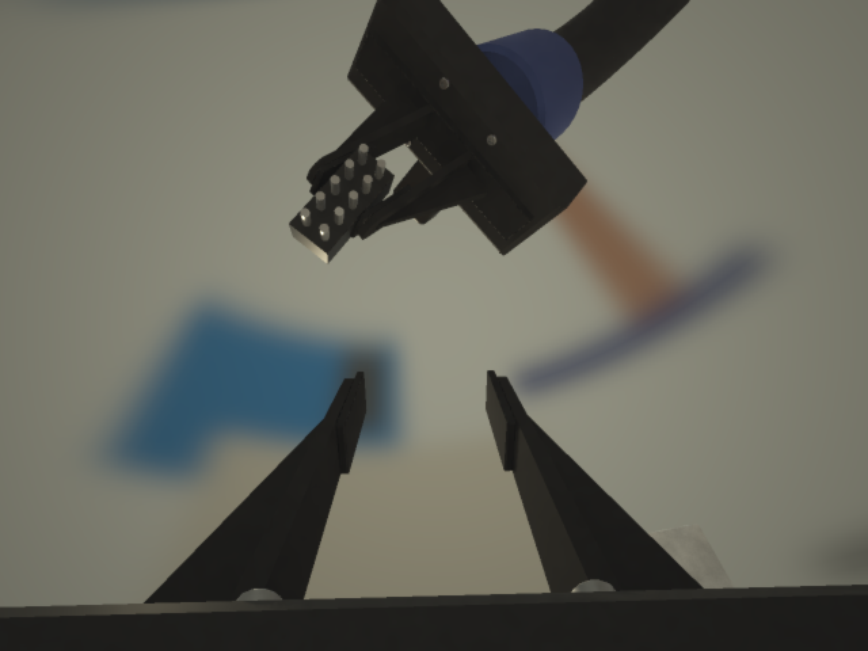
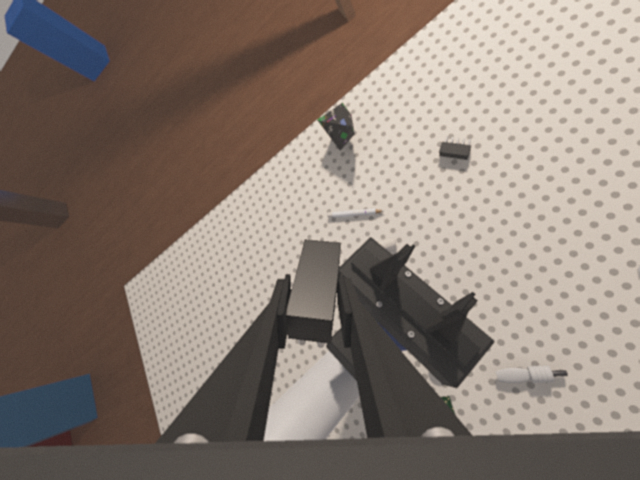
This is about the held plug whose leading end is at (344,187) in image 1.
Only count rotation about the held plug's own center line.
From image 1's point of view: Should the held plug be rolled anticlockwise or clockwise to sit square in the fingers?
clockwise
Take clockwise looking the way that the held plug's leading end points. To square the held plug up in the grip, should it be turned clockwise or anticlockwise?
anticlockwise
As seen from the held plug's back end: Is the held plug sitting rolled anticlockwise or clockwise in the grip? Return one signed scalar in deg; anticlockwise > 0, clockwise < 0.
-9
